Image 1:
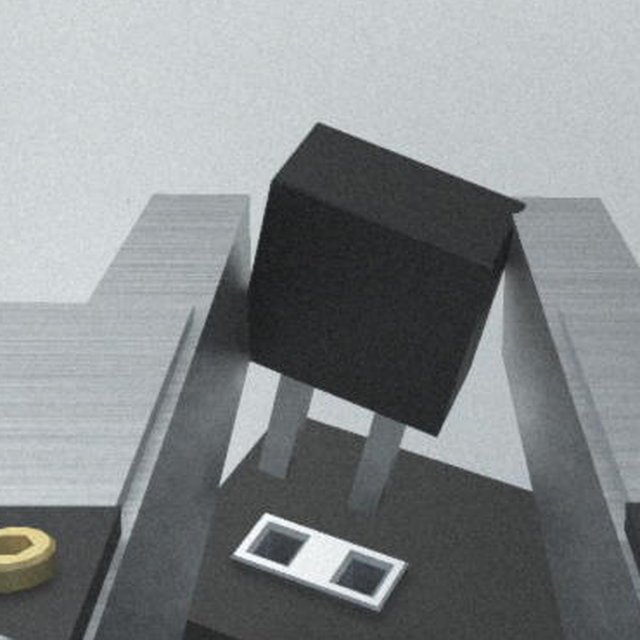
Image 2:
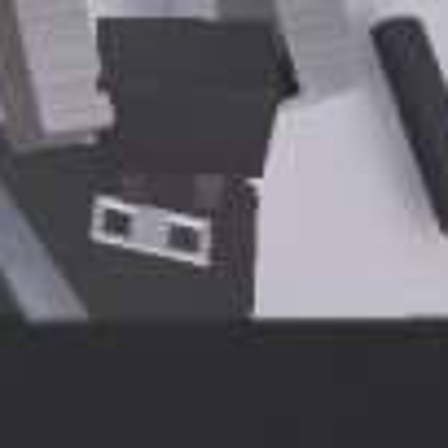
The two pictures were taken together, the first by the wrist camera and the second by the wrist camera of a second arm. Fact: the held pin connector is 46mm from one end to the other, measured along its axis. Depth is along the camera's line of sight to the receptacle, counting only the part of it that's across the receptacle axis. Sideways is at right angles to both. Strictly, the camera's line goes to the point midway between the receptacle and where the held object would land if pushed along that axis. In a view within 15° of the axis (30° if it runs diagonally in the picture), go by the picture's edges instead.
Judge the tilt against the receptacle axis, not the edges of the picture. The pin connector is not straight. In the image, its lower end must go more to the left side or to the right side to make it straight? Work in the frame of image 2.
left
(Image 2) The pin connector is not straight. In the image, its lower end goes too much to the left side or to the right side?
right
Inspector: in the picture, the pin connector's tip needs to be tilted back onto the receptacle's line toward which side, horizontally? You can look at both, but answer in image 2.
Left
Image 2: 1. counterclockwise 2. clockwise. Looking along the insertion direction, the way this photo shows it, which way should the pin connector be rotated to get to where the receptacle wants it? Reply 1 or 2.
2
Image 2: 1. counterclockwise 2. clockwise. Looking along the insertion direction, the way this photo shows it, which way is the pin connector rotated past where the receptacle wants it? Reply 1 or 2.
1
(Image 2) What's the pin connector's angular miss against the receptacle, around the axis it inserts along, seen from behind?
6 degrees counterclockwise
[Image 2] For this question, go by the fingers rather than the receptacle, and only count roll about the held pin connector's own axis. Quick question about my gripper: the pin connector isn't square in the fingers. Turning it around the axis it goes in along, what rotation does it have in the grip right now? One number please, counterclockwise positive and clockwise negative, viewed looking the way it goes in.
-20°
